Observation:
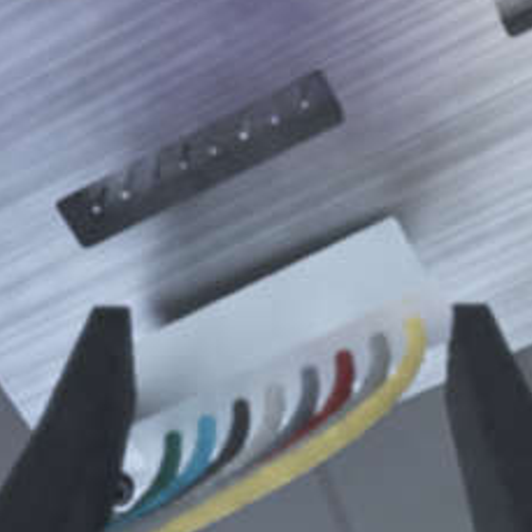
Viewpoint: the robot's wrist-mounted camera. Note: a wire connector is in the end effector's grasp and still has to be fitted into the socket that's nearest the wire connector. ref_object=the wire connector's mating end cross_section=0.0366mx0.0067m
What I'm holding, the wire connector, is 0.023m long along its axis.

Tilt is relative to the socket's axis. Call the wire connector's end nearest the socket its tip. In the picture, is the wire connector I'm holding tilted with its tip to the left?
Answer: Yes
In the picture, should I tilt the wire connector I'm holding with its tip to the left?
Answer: No
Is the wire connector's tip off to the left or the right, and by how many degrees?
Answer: The left, 6°
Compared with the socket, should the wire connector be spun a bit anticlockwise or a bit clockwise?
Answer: anticlockwise
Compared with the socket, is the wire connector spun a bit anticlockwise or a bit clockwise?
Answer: clockwise
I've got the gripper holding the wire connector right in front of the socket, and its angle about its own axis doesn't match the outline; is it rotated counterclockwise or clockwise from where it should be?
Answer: It's rotated 2° clockwise from where it should be.
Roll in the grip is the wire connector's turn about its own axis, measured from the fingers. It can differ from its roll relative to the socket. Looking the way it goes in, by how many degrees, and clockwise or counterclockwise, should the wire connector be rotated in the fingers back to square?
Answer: It should be rotated 25° clockwise back to square.
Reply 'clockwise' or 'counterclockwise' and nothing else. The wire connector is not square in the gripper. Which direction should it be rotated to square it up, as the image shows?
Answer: clockwise
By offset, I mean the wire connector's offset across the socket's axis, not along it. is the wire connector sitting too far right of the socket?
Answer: yes
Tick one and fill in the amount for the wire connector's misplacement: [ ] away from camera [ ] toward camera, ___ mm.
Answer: Away from camera, 15.9 mm
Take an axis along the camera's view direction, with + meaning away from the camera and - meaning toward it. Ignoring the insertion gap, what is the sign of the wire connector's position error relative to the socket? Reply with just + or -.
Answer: +
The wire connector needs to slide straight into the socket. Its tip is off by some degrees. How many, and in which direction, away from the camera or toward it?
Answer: 3 degrees, away from the camera.
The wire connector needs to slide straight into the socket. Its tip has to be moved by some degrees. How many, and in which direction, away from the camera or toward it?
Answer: 3 degrees, toward the camera.
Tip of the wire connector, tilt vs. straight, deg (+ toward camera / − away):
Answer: -3°
